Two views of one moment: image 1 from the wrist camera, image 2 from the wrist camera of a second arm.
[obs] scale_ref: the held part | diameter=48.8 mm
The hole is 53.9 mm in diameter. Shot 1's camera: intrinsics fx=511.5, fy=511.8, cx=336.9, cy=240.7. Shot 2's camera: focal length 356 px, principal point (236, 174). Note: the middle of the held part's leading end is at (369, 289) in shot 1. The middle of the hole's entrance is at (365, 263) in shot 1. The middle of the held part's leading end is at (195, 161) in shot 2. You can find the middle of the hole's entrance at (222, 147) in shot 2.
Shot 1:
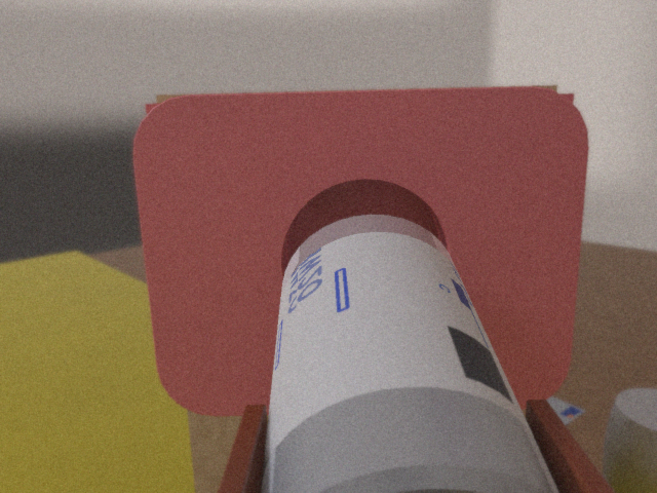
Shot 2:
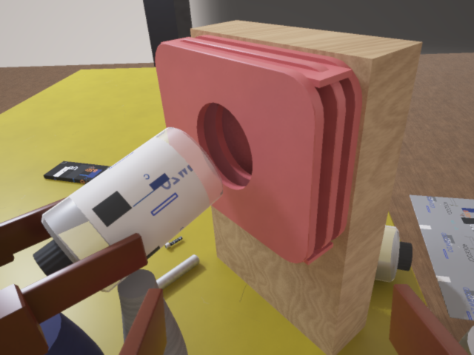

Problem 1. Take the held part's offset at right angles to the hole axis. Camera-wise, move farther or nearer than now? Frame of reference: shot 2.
Nearer
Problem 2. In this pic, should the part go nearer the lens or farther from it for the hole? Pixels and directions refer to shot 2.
Nearer
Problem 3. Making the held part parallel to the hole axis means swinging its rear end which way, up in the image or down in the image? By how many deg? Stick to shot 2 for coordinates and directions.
14.5 degrees up
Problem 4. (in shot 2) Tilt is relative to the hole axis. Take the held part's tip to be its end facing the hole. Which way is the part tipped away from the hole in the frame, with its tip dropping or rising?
rising
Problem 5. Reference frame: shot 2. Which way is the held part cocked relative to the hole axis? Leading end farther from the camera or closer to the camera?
closer
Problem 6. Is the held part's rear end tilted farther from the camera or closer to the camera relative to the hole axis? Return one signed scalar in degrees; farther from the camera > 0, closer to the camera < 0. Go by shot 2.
6.5
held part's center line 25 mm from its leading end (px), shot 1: (378, 348)
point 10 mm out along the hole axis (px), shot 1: (367, 272)
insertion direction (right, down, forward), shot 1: [0.01, -0.22, 0.97]
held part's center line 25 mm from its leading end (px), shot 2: (160, 188)
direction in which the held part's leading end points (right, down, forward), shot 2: [0.71, -0.59, 0.38]
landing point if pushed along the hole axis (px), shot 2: (222, 150)
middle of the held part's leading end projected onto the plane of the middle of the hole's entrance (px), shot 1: (365, 270)
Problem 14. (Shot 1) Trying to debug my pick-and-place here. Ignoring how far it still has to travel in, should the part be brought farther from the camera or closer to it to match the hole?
Closer
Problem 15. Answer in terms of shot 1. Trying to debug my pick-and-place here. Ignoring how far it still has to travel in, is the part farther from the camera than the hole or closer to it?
Farther
